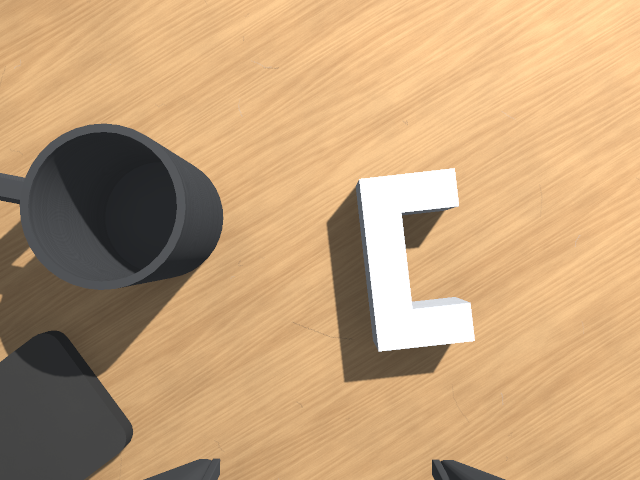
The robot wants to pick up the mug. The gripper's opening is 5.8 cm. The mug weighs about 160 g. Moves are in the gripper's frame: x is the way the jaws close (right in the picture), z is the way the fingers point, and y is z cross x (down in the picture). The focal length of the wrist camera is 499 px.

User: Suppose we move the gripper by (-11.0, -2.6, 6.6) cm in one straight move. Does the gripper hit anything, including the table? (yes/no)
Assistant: no

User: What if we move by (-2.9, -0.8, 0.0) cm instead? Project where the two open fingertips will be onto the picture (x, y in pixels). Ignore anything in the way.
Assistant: (117, 434) and (327, 435)

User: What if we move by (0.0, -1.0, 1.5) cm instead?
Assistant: (230, 413) and (421, 414)

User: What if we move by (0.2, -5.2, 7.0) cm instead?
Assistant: (260, 268) and (399, 268)
